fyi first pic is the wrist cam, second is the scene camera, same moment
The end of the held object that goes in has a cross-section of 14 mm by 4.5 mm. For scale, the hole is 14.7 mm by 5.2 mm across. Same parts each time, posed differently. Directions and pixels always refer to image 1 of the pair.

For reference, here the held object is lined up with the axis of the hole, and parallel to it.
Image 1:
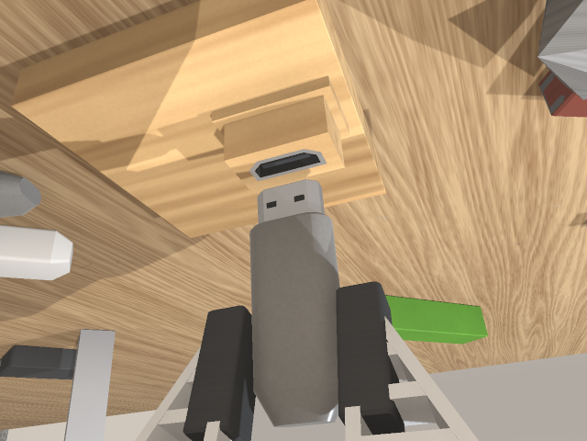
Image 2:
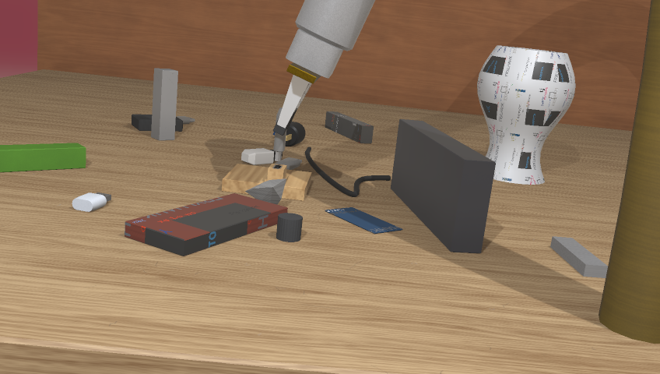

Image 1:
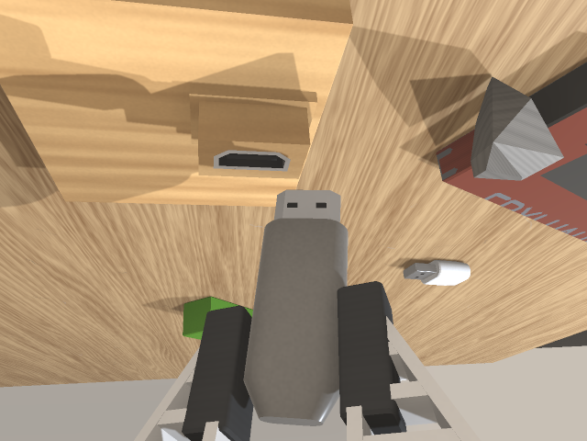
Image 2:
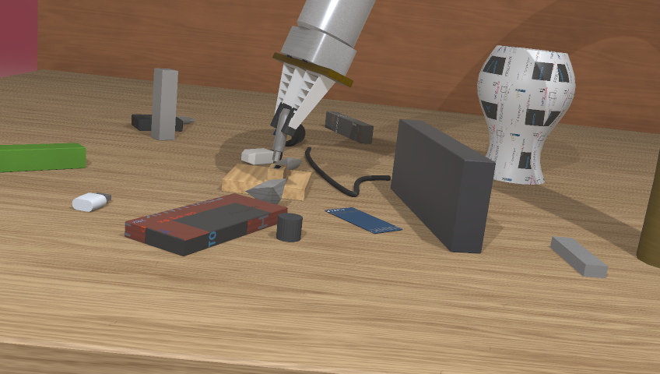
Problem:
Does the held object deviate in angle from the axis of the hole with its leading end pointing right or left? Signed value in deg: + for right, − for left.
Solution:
8
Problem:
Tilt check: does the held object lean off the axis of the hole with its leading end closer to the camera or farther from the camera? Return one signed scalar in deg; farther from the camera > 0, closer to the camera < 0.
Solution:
8
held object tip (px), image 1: (308, 195)

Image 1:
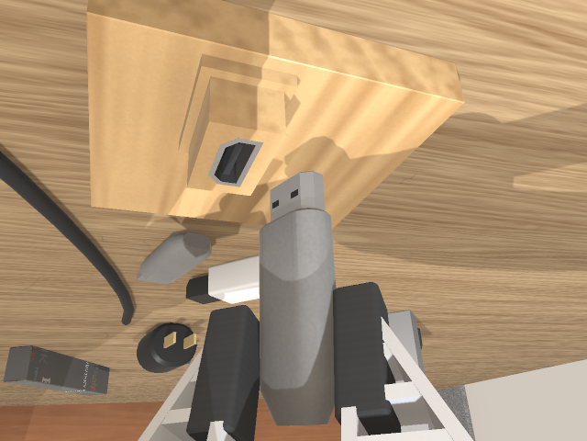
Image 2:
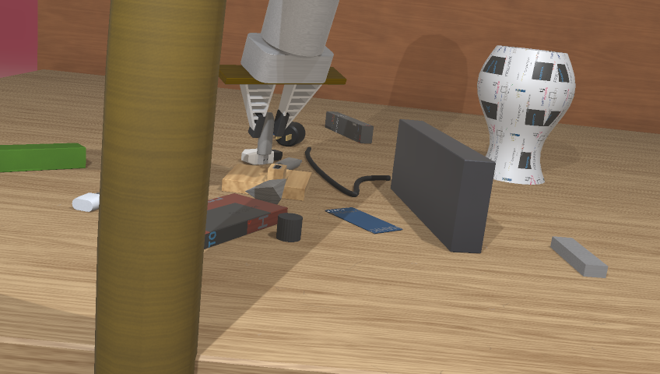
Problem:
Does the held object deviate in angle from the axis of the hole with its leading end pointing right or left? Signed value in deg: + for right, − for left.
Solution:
1
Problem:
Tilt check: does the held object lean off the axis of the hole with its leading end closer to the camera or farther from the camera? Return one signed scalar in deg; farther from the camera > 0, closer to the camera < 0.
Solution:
-3
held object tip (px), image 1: (292, 183)

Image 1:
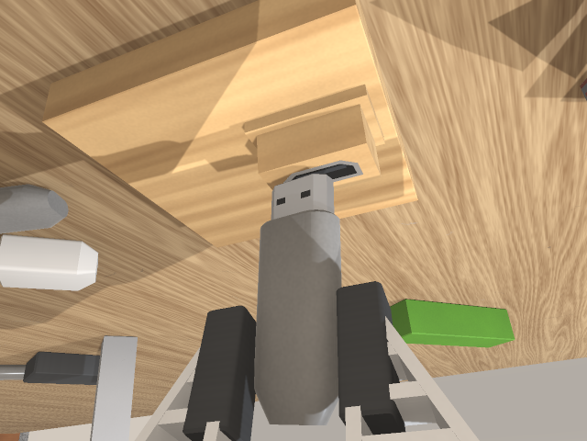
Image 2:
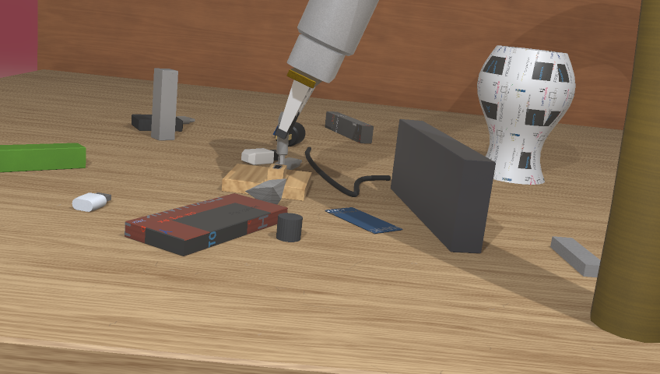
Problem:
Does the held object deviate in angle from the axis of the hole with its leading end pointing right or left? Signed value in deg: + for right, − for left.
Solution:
5
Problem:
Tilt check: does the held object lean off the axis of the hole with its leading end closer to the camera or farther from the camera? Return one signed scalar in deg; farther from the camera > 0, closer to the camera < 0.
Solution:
-4
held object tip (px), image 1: (299, 183)

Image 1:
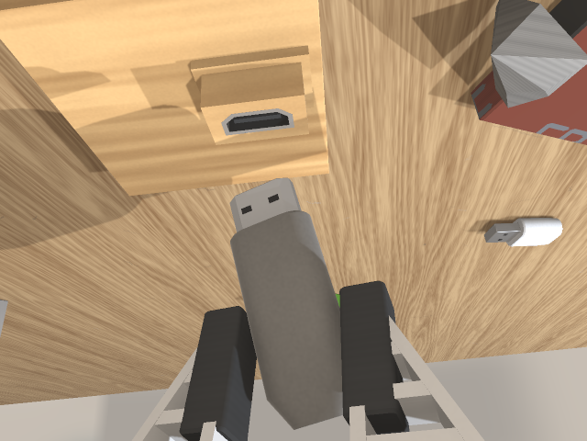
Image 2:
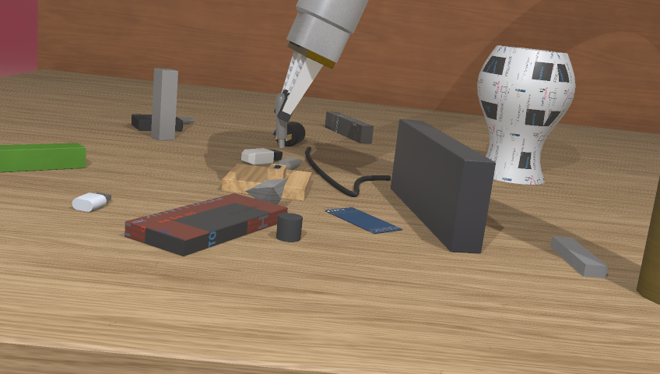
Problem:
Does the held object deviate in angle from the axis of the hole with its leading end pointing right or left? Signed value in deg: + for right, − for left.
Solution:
-12
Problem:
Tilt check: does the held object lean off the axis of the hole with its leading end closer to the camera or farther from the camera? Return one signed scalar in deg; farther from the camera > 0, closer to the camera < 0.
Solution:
-2
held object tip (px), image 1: (259, 190)
